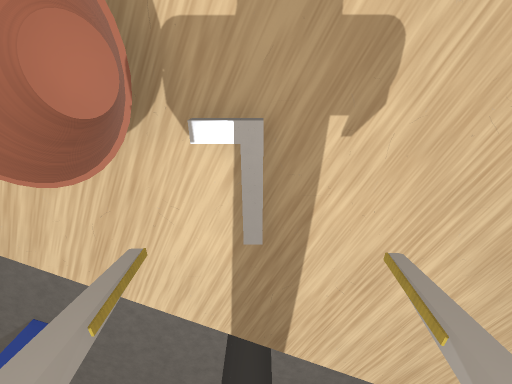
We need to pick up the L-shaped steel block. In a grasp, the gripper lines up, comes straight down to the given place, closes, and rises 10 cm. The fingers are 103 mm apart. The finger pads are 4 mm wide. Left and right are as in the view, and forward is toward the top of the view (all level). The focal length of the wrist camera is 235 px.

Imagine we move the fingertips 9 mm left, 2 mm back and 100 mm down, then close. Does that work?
Yes
